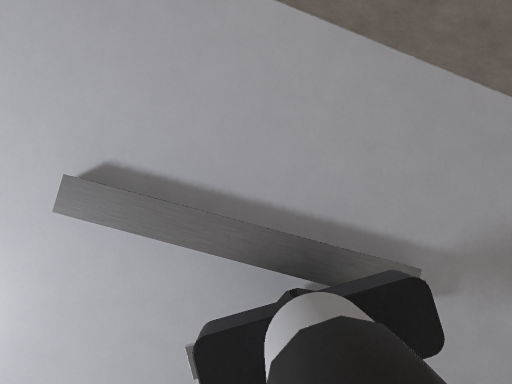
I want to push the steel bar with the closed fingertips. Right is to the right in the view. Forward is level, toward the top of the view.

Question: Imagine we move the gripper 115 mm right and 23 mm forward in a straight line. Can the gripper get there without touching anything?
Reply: No
